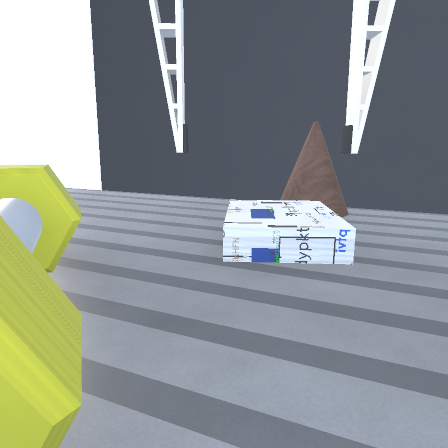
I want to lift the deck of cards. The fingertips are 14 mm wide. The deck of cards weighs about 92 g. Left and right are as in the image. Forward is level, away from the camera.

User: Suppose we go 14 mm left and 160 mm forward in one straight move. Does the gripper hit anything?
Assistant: Yes
